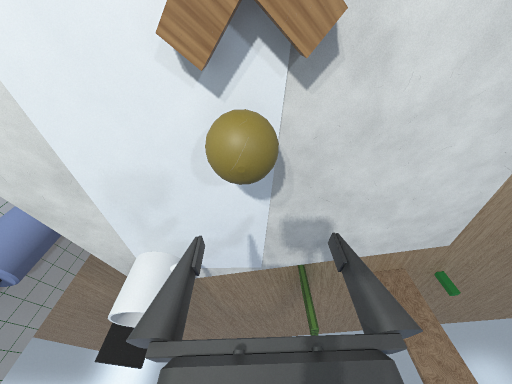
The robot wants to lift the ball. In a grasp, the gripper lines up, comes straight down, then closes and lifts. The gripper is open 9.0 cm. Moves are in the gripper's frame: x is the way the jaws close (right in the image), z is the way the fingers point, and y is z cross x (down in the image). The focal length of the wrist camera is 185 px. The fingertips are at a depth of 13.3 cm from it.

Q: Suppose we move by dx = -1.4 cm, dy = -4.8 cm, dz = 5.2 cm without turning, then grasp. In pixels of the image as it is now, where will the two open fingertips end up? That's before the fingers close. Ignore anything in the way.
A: (185, 144) and (305, 142)

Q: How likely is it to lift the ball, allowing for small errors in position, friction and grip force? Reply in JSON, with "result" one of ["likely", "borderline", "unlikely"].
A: {"result": "likely"}
